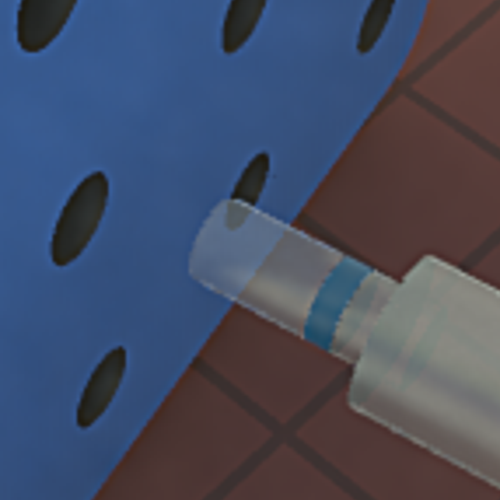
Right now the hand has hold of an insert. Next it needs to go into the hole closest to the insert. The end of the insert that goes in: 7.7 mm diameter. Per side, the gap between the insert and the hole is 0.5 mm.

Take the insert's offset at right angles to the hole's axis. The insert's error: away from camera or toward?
Away from the camera.

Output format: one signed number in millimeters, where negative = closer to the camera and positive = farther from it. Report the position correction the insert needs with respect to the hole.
-5

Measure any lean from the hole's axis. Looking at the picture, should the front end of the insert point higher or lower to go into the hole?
lower

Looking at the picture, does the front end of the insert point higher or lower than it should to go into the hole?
higher

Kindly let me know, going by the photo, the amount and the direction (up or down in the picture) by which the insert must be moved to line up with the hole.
Down, 3 mm

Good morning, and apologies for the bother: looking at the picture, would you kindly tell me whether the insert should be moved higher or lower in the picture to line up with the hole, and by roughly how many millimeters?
Lower, by 3 mm

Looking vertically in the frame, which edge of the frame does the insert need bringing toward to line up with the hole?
The bottom edge
